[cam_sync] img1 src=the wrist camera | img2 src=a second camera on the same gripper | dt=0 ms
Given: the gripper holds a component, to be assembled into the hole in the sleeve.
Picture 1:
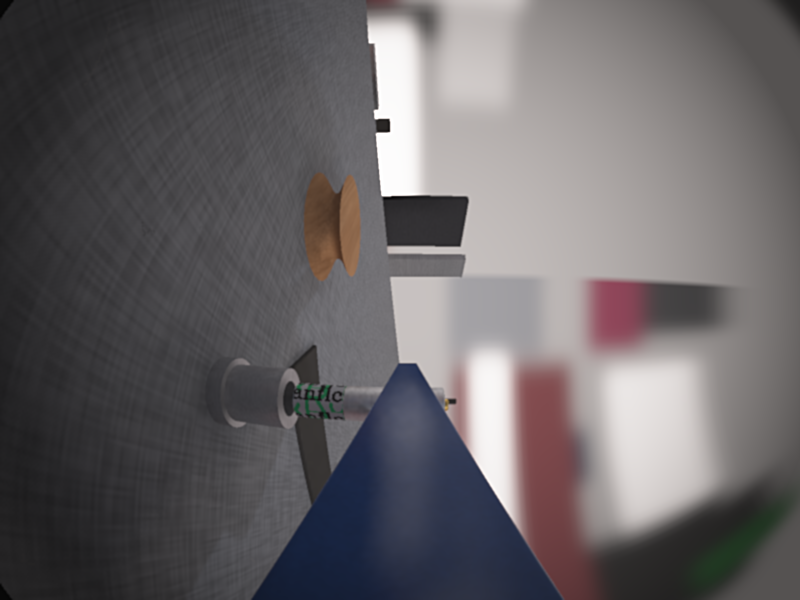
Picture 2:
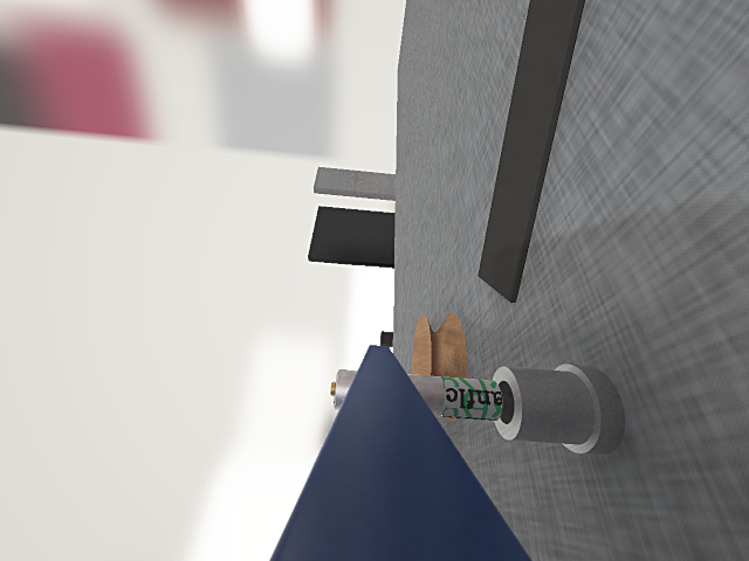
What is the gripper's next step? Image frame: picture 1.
It's lined up and straight, so slide it straight in.
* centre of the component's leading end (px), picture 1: [298, 399]
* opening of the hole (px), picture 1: [290, 398]
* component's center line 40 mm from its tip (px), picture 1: [429, 405]
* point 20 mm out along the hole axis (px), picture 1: [352, 403]
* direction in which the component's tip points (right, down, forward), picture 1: [-1.00, 0.00, 0.02]
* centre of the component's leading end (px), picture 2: [495, 400]
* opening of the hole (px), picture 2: [504, 401]
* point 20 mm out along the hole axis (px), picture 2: [432, 396]
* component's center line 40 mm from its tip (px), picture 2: [350, 389]
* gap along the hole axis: 2.6 mm
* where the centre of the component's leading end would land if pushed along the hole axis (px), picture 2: [504, 400]
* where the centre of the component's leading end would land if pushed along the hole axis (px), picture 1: [290, 398]
